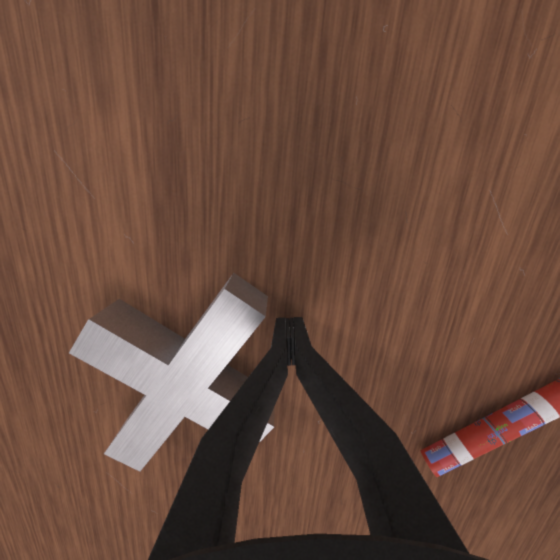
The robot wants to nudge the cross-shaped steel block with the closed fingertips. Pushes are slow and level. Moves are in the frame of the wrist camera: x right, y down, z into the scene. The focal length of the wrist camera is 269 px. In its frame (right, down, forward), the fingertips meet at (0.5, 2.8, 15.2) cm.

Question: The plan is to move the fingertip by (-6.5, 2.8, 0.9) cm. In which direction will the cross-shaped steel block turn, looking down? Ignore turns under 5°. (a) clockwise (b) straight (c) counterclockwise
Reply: b

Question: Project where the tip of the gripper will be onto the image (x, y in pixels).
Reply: (179, 374)

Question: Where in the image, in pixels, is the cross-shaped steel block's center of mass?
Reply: (185, 375)

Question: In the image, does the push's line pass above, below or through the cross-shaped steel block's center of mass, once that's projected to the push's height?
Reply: Through it
